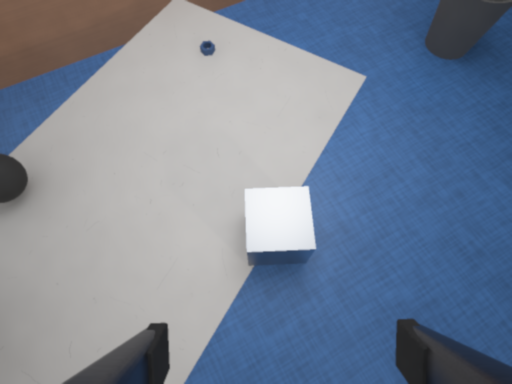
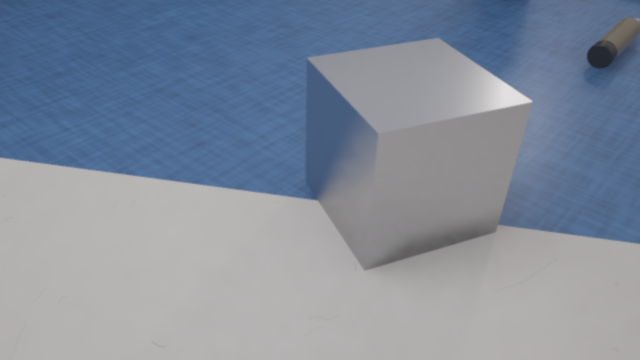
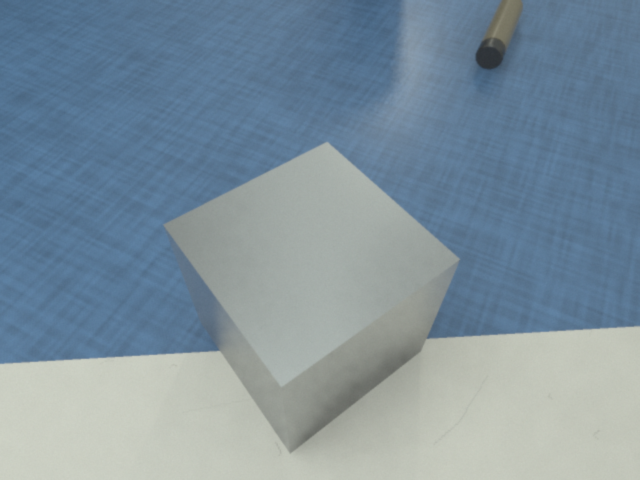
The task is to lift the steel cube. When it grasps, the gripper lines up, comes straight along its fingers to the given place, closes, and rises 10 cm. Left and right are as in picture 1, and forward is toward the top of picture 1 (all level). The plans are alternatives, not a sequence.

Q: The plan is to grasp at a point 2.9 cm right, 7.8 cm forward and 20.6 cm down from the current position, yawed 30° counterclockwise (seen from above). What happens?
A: It slips out as the fingers close.

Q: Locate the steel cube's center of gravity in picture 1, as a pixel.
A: (276, 228)

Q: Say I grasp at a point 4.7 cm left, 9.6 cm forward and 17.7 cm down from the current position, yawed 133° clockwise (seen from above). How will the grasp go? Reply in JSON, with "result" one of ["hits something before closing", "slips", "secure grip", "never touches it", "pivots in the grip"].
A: {"result": "hits something before closing"}

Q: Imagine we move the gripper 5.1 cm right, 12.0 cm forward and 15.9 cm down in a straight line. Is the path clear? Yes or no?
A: No

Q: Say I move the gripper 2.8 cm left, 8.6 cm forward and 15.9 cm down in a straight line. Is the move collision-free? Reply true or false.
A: false

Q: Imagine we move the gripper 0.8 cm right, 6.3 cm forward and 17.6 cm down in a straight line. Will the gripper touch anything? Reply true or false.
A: false

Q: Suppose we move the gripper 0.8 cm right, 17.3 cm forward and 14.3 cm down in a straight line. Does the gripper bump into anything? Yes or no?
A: No

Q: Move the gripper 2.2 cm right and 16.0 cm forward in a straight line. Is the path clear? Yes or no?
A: Yes
